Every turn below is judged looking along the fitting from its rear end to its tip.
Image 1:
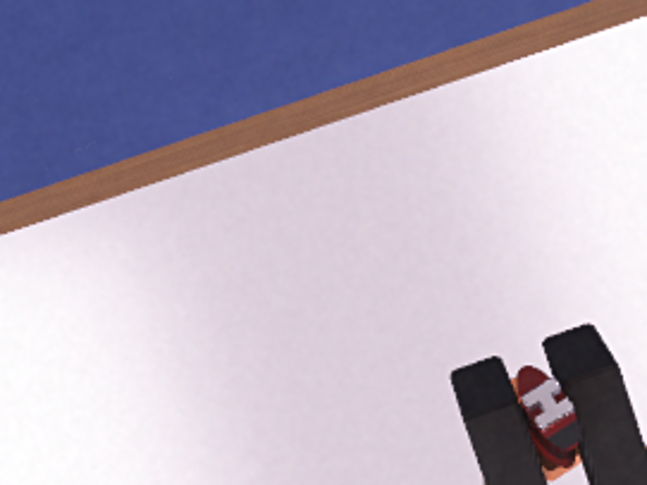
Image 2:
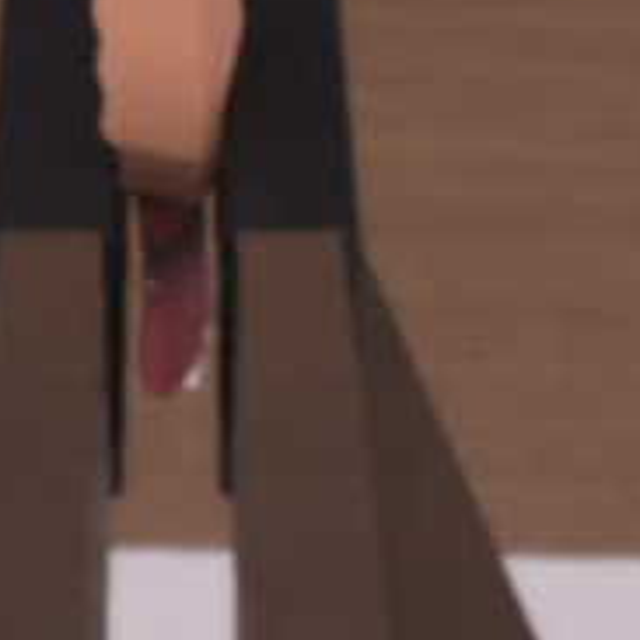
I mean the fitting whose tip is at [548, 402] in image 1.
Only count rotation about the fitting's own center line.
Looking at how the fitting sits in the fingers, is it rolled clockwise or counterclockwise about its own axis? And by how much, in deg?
clockwise, 13.3 degrees
